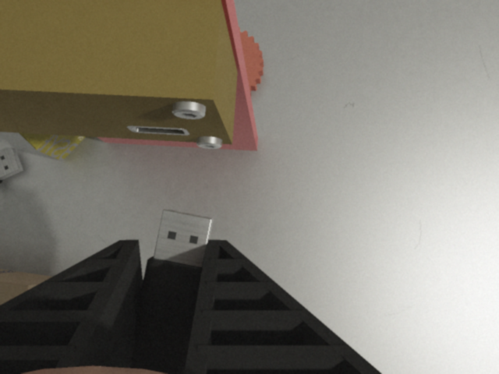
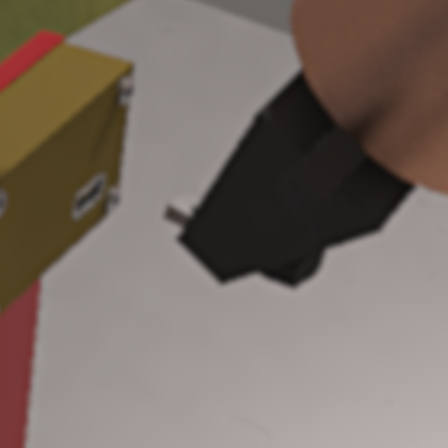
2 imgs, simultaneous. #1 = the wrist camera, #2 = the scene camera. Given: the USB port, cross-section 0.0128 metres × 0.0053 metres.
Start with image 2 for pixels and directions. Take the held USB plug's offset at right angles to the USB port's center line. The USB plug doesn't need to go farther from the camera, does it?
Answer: No, it doesn't.
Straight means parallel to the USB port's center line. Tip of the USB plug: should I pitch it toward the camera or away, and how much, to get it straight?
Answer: Toward, 4°
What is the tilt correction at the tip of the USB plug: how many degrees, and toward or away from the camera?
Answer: 4° toward the camera
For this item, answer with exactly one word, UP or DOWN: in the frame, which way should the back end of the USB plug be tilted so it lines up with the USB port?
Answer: UP
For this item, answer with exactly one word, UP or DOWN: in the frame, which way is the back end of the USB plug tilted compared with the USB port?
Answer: DOWN
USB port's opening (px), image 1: (158, 130)
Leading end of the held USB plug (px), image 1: (188, 213)
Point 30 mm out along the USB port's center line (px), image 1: (147, 252)
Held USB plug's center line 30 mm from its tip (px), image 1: (164, 336)
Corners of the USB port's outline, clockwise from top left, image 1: (130, 126), (182, 129), (185, 134), (136, 131)
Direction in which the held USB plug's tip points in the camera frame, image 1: [0.19, -0.98, 0.03]
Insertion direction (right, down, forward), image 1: [0.07, -0.99, 0.12]
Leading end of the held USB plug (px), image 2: (178, 202)
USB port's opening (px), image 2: (89, 195)
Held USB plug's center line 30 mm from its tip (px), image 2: (279, 254)
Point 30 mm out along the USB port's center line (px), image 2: (197, 231)
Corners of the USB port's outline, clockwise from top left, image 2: (77, 198), (102, 176), (100, 193), (75, 215)
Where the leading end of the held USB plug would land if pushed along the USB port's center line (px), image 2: (107, 179)
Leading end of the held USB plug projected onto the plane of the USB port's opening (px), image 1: (195, 132)
